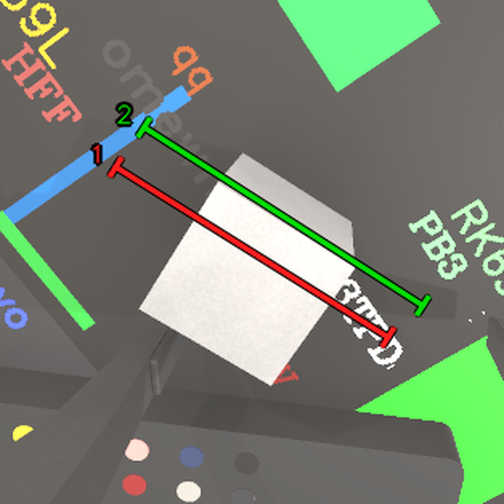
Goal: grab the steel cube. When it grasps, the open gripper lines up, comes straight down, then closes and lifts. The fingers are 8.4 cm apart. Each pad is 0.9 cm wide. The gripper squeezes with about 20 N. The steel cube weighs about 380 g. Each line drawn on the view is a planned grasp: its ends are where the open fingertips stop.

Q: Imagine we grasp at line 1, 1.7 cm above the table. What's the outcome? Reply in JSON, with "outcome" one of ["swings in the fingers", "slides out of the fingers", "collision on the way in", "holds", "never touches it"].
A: {"outcome": "holds"}
